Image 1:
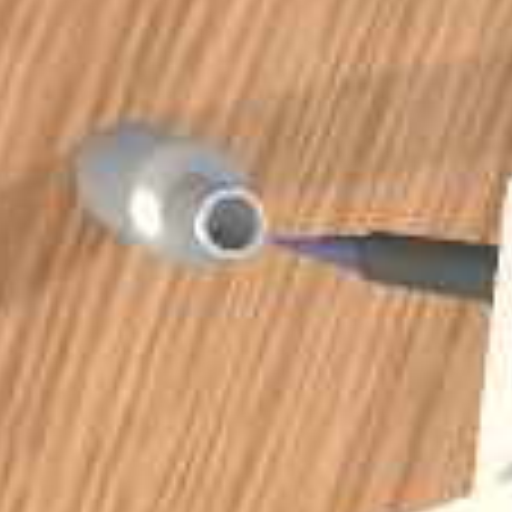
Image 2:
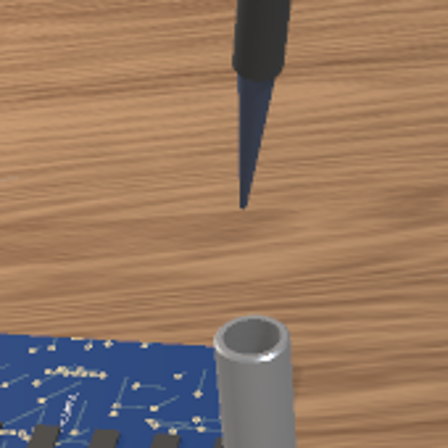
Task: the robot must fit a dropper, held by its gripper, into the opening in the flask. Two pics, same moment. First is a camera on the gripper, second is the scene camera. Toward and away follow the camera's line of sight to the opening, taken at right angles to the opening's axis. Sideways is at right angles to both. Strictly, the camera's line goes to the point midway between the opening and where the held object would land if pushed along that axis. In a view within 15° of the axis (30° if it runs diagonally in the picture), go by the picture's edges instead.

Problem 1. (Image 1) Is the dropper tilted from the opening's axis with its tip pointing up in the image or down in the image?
down
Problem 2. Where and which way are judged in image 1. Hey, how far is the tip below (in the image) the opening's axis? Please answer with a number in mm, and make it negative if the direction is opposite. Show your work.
Tip at [272, 240], opening at [233, 223]
Gap along the axis ≈ 22.8 mm
Pushed straight in, it lands at [233, 222]
Its miss has a component of 0.8 px up in the image
Scale that way ≈ 6.51 px/mm
Offset = 0.8 / 6.51 = 0.1 mm
So: -0.1
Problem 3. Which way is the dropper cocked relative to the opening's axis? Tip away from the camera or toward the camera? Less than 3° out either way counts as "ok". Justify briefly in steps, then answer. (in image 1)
Tip at [272, 240]
30 mm back along its center line: [396, 259]
If it were straight, that would be at [339, 269]
The difference has a component of 50.9 px away from the camera
At about 7.77 px/mm, that's 50.9 / 7.77 = 6.6 mm
Its back end leans asin(6.6 / 30) = 13° that way, so its tip points toward the camera
So: toward
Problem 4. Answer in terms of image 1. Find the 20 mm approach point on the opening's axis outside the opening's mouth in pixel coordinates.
[267, 239]
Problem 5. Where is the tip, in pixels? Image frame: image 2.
[243, 206]
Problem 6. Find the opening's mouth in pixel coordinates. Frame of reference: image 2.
[251, 336]
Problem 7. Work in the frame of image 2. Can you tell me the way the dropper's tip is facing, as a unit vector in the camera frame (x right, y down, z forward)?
[-0.01, 0.60, 0.80]
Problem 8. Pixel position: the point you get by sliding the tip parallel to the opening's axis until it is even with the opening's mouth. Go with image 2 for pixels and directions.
[252, 336]
